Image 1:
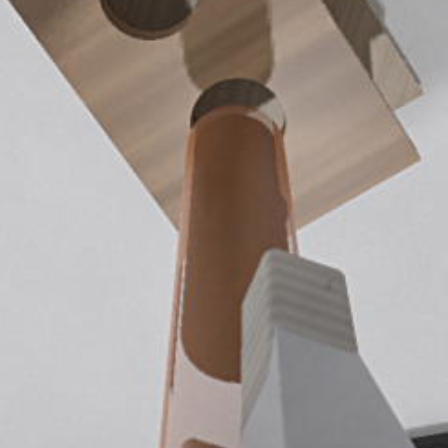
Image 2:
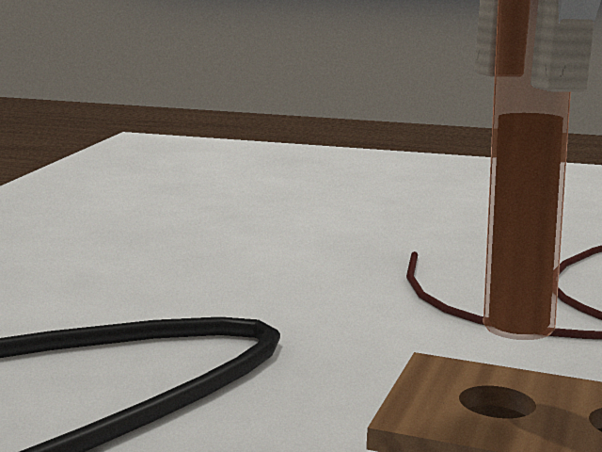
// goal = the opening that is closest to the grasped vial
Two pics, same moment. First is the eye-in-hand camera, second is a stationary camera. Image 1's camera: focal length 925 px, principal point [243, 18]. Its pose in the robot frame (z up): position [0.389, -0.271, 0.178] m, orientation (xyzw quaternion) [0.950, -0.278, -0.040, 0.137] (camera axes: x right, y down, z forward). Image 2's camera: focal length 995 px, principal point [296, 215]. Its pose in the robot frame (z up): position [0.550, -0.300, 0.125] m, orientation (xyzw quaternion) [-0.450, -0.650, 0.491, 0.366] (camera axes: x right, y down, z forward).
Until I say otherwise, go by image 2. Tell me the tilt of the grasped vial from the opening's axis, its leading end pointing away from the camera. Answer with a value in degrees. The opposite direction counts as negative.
0
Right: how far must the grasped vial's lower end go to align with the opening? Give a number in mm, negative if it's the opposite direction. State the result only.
-2.9
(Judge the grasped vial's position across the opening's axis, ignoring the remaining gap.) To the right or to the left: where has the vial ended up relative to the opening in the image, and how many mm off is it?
To the right, 2.9 mm
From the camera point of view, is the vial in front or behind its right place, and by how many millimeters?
In front, 1.9 mm
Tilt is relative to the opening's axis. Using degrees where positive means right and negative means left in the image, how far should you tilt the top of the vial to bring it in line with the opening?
2°
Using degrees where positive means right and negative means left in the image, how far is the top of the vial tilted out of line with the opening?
-2°
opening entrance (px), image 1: [238, 123]
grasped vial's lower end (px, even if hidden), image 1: [235, 147]
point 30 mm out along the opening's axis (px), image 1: [236, 212]
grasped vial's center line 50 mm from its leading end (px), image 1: [240, 385]
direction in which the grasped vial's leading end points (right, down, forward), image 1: [-0.02, -0.31, 0.95]
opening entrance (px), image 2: [497, 401]
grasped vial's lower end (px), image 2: [518, 328]
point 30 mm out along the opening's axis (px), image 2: [509, 262]
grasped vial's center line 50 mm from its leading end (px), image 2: [532, 77]
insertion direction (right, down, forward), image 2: [-0.03, 0.97, 0.25]
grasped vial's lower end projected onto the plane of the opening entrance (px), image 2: [511, 407]
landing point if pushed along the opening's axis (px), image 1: [236, 103]
